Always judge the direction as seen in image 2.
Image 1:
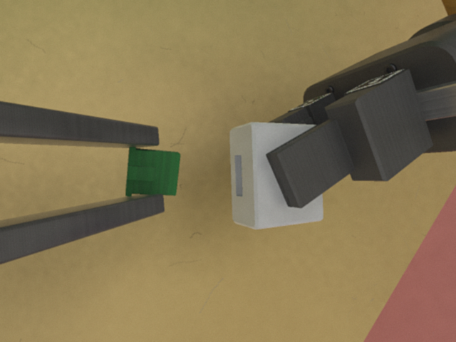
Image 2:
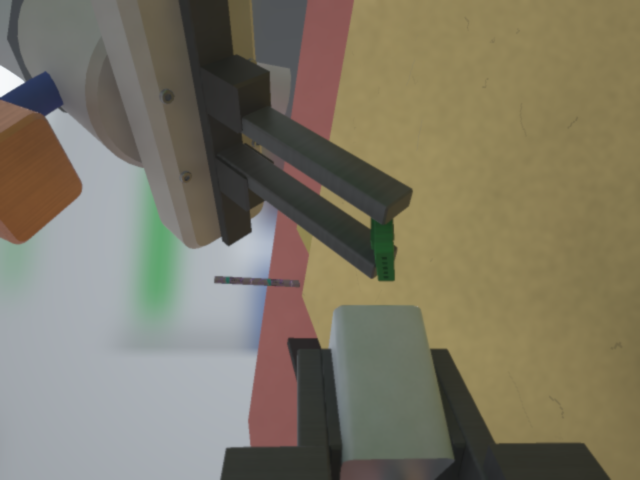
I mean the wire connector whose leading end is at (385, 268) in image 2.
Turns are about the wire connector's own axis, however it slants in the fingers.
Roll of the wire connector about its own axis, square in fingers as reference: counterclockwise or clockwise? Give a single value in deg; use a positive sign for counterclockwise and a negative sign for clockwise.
12
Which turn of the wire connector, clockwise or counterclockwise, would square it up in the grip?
Clockwise
